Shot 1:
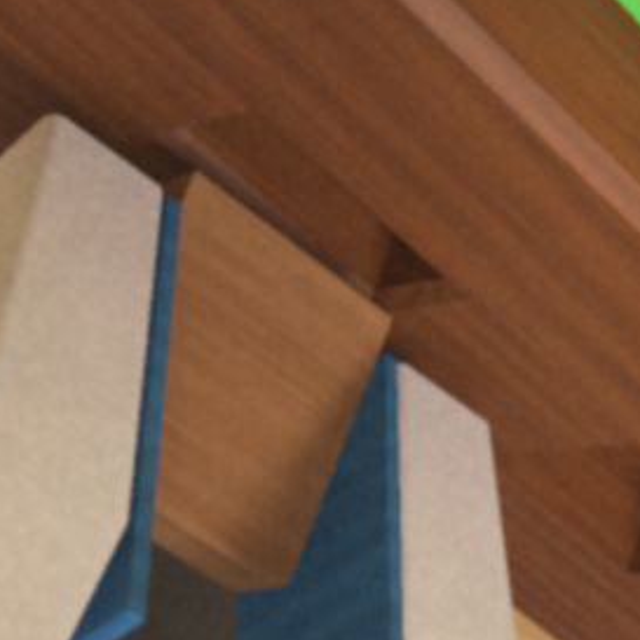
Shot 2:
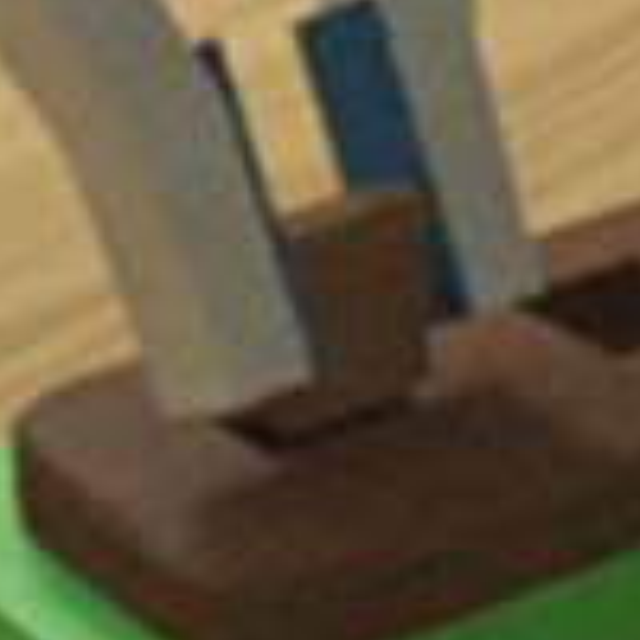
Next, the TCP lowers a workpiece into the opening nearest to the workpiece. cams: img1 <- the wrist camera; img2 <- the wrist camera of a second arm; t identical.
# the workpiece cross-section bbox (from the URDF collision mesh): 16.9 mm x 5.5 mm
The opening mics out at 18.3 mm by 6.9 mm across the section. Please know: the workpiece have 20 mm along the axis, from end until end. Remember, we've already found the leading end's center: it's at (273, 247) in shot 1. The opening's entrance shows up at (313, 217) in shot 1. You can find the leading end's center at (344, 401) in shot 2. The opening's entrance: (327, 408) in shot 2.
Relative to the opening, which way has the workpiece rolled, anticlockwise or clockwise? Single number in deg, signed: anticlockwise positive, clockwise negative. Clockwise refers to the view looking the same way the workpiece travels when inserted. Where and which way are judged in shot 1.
+5
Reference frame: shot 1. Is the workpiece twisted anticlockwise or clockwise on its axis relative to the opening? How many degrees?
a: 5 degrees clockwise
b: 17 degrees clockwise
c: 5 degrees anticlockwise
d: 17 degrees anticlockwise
c
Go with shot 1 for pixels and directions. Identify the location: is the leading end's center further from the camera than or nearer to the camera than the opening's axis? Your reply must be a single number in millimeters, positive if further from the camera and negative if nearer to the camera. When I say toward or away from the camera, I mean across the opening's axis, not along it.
+2.3
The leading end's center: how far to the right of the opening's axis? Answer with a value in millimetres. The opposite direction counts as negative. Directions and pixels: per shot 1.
-1.6
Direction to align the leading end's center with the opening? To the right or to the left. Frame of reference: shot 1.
Right
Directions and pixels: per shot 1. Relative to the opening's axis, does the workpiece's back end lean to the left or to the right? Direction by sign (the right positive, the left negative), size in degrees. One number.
0
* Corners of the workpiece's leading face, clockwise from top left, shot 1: (159, 185), (200, 170), (383, 308), (339, 319)
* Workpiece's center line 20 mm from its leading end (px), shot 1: (156, 525)
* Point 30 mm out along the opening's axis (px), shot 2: (319, 115)
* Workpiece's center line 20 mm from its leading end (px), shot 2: (339, 207)
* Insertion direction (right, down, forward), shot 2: [0.01, 0.97, 0.24]
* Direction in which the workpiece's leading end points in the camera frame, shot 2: [0.01, 0.97, 0.24]
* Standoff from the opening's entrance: 1.8 mm
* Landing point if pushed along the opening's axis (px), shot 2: (344, 418)
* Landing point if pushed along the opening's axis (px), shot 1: (282, 224)
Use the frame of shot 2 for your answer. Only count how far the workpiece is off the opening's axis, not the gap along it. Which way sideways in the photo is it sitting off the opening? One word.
right
